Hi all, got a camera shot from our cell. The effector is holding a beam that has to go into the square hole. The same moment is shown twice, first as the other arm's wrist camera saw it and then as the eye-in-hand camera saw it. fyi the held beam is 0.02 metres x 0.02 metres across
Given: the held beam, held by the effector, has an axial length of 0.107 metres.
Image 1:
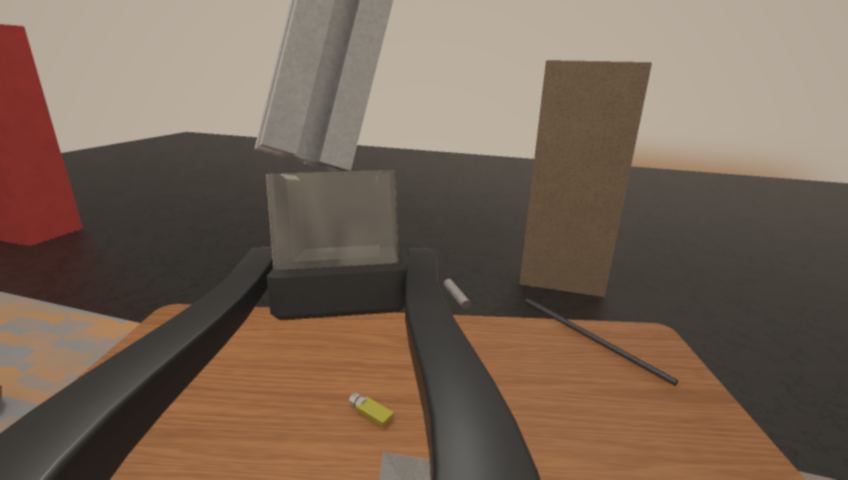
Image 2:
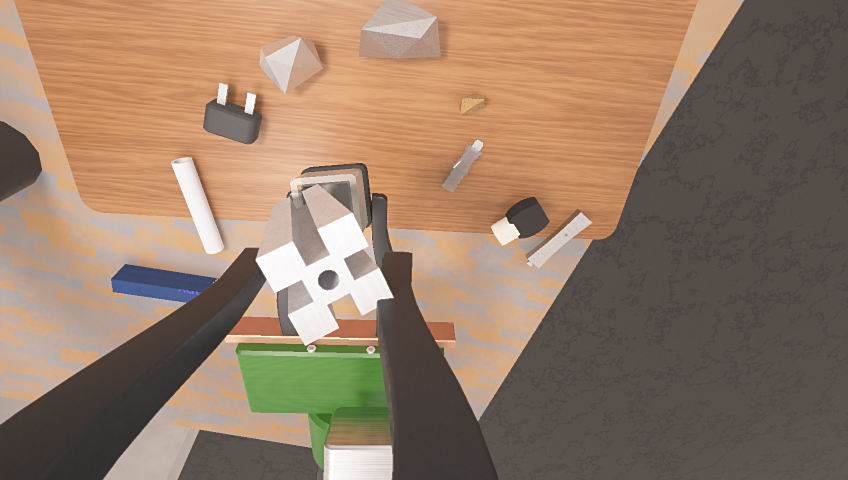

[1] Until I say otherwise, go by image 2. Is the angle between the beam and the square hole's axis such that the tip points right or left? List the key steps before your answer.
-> Tip at (306, 215)
50 mm back along its center line: (313, 234)
If it were straight, that would be at (267, 249)
The difference has a component of 44.9 px right
At about 3.14 px/mm, that's 44.9 / 3.14 = 14.3 mm
Its rear end leans asin(14.3 / 50) = 17° that way, so its tip points left
Answer: left
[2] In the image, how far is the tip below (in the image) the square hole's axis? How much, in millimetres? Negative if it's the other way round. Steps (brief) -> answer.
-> Tip at (306, 215), square hole at (326, 208)
Gap along the axis ≈ 3.6 mm
Pushed straight in, it lands at (308, 213)
Its miss has a component of 4.8 px down in the image
Scale that way ≈ 2.25 px/mm
Offset = 4.8 / 2.25 = 2.1 mm
Answer: +2.1
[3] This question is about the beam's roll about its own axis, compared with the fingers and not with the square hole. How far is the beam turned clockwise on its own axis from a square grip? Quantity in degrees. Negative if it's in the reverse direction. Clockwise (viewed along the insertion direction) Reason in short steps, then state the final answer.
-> Across its tip, its midline runs from (285, 225) to (328, 205)
Square in the fingers, that would run from (282, 215) to (330, 215)
So it's rolled about 26° counterclockwise
Answer: -26
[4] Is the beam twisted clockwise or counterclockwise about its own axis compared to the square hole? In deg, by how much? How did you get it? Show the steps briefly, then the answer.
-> Across its tip, its midline runs from (285, 225) to (328, 205)
Matched to the square hole, that would run from (282, 218) to (330, 212)
So it's rolled about 18° counterclockwise
Answer: 18° counterclockwise
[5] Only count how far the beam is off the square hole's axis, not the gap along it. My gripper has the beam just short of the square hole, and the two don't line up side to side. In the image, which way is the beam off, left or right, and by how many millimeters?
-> Left, 7.9 mm
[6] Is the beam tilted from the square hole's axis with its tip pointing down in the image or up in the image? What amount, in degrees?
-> 5° down
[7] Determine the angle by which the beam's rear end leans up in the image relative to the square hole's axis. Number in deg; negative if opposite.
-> +5
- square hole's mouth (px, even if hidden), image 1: (335, 173)
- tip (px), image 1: (300, 159)
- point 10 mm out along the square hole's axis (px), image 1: (333, 132)
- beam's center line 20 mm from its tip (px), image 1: (320, 79)
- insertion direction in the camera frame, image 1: [0.04, 0.99, 0.13]
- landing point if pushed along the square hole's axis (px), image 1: (301, 174)
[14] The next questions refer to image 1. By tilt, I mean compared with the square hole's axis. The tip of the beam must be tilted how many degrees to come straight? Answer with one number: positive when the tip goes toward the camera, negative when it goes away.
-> -2°
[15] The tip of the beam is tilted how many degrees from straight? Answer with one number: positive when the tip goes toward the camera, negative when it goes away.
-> +2°
